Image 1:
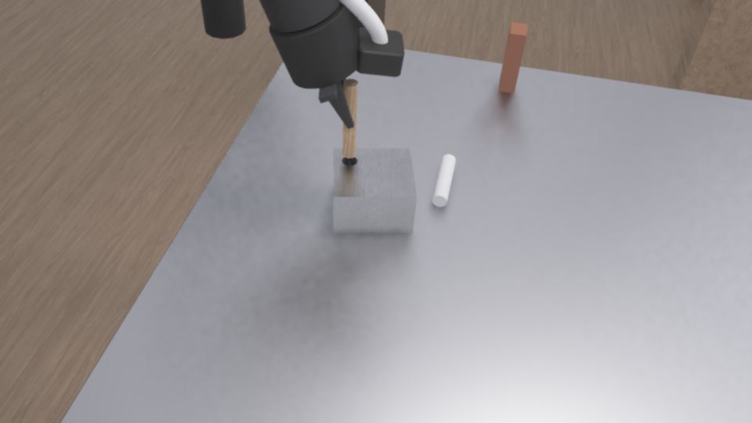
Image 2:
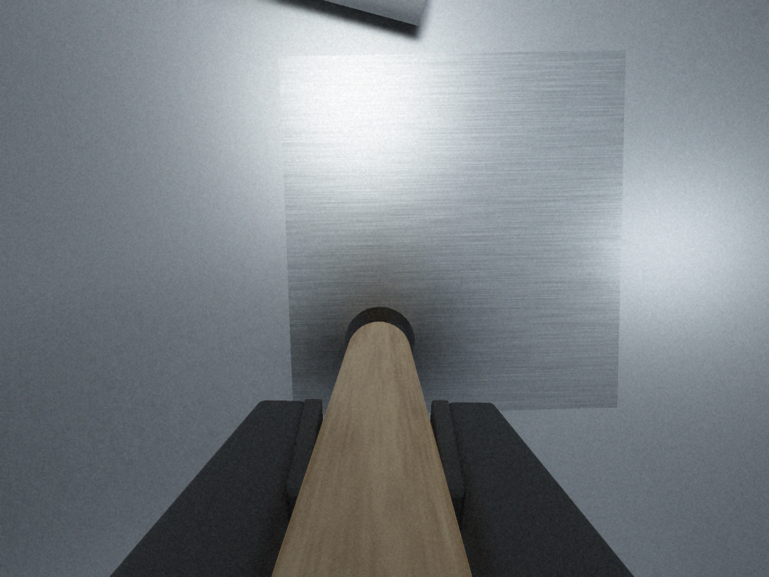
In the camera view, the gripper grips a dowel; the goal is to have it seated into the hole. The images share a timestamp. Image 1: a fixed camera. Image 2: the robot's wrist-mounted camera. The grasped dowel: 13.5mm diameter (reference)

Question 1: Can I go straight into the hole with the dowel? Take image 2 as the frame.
Yes. It's lined up and straight, so guide it straight in.
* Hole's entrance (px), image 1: (349, 160)
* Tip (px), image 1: (349, 154)
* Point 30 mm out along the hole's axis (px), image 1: (350, 136)
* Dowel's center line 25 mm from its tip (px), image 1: (349, 133)
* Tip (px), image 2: (378, 353)
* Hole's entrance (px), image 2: (379, 341)
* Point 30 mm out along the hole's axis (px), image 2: (380, 377)
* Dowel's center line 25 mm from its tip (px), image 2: (377, 388)
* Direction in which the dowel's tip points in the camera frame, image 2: [-0.01, -0.09, 1.00]
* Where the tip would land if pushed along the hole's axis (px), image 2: (378, 344)
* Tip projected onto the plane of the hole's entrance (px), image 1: (349, 160)
